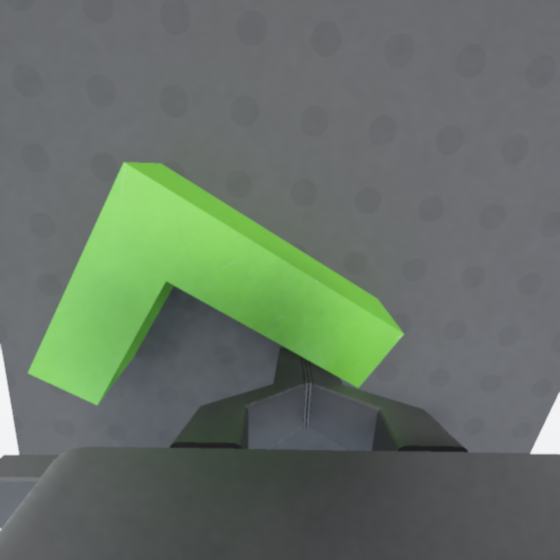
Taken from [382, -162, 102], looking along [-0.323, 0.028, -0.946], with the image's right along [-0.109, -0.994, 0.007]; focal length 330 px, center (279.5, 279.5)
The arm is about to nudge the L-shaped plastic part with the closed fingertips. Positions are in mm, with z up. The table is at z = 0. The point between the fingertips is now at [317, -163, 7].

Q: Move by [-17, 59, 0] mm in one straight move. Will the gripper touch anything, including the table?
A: No
